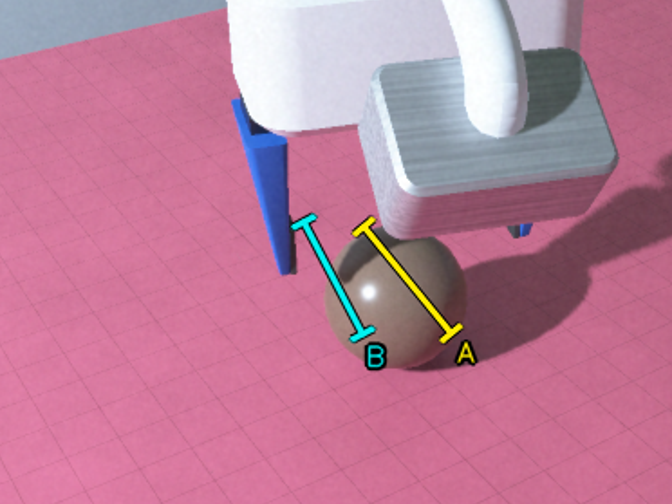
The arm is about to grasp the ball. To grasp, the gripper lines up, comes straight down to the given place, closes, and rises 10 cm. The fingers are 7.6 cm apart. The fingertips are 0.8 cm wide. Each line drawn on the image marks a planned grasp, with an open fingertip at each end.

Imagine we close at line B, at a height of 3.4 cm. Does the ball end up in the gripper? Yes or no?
No
